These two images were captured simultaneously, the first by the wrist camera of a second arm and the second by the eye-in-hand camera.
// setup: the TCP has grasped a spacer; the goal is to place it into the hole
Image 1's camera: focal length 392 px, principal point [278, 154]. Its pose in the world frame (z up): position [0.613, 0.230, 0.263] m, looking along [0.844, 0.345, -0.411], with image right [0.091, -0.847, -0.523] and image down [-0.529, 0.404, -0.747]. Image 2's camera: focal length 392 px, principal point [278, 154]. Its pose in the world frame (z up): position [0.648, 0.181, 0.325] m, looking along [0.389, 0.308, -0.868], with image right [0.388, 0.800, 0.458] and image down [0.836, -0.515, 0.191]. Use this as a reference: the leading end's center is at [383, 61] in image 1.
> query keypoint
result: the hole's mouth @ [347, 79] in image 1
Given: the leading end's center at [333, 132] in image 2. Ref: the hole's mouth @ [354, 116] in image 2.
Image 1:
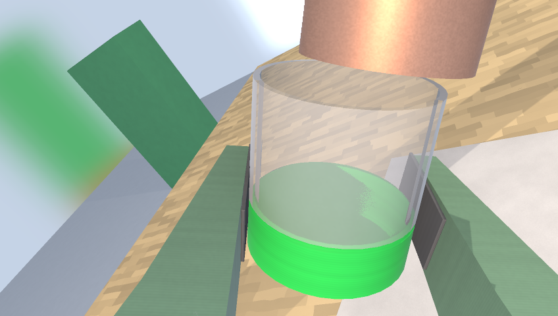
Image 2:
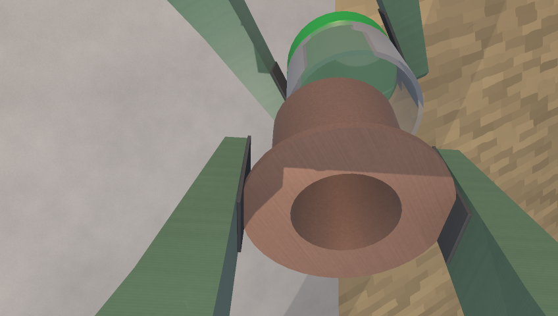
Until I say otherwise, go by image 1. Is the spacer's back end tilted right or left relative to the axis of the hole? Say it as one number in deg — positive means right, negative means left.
1
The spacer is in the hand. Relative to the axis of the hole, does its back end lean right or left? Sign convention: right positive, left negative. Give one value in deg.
1
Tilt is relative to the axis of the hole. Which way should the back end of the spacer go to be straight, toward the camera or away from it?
Toward the camera, by 4°.
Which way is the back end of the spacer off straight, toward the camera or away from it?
Away from the camera, by 4°.
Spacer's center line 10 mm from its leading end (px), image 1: [393, 9]
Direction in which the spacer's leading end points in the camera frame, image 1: [-0.10, 0.93, 0.36]
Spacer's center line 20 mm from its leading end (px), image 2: [340, 178]
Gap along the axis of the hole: 4.3 mm
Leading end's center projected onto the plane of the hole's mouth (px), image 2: [332, 124]
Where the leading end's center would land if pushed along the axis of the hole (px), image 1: [379, 81]
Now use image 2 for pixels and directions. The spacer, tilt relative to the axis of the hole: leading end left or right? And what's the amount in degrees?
Right, 2°
